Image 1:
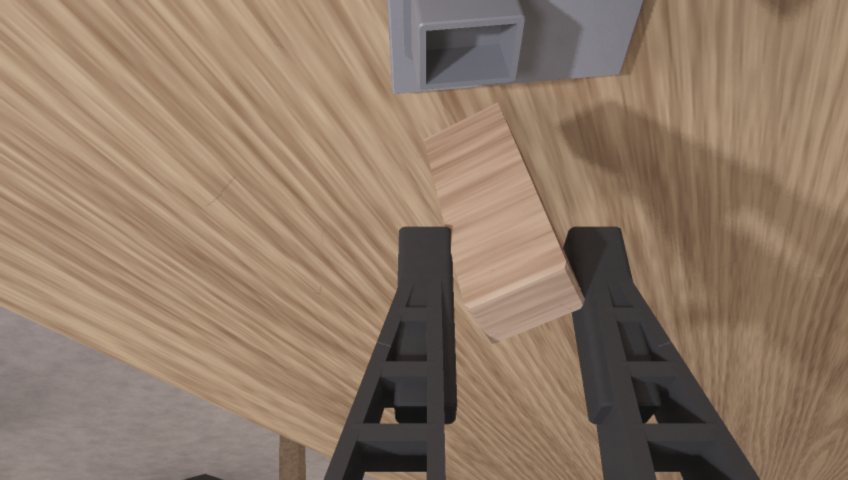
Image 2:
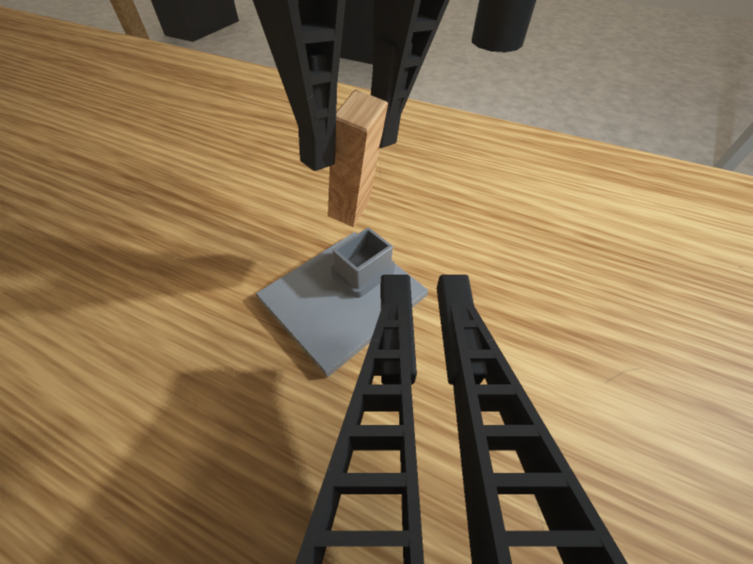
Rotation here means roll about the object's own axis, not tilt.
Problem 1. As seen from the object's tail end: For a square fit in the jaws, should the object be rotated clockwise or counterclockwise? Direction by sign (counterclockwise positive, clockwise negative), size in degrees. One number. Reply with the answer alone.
-26.4

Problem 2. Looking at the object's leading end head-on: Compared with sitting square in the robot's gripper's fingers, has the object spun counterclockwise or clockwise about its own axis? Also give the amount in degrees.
clockwise, 26.4 deg

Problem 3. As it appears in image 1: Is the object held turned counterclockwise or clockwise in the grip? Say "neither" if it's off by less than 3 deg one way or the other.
counterclockwise
